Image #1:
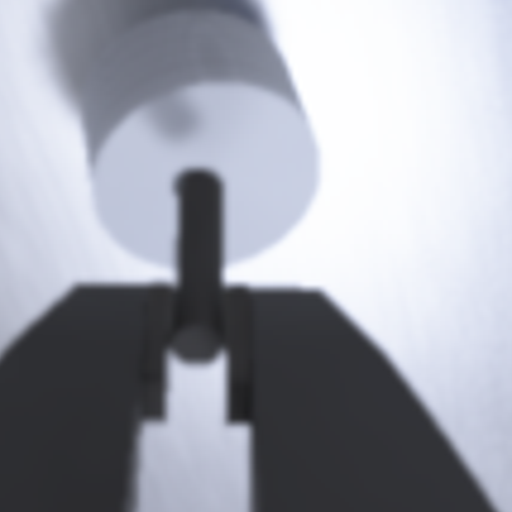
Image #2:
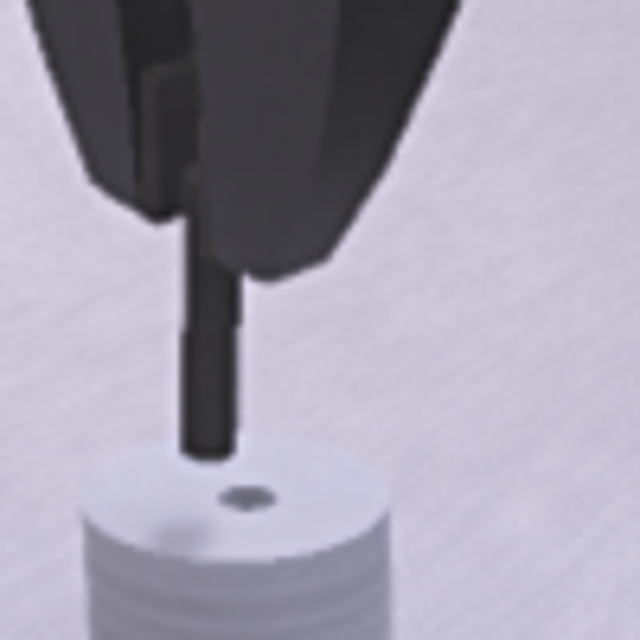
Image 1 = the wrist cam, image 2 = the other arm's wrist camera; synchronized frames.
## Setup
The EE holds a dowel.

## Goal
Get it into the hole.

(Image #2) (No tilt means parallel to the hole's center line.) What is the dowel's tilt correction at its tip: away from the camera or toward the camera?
The tip needs 10° toward the camera.
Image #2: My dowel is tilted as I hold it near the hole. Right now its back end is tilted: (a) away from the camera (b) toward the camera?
b
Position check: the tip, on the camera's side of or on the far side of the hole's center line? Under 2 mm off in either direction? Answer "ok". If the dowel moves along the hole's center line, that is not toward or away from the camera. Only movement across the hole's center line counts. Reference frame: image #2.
camera's side
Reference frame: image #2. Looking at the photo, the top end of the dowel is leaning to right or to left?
right
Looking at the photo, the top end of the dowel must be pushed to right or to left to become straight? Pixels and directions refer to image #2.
left
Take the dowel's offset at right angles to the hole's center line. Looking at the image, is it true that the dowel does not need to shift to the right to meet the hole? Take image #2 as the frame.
No
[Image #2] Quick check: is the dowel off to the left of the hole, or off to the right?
It's off to the left.
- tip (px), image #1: (201, 186)
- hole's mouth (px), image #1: (193, 184)
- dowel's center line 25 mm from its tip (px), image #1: (198, 317)
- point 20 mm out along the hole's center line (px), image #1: (219, 288)
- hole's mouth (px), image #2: (247, 497)
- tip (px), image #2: (208, 448)
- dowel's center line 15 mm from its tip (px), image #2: (211, 313)
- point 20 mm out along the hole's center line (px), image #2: (240, 306)
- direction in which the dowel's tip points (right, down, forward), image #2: [0.06, 0.89, 0.45]
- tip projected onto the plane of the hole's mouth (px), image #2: (211, 512)
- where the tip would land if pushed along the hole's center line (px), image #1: (193, 154)
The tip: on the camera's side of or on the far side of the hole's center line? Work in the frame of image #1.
camera's side
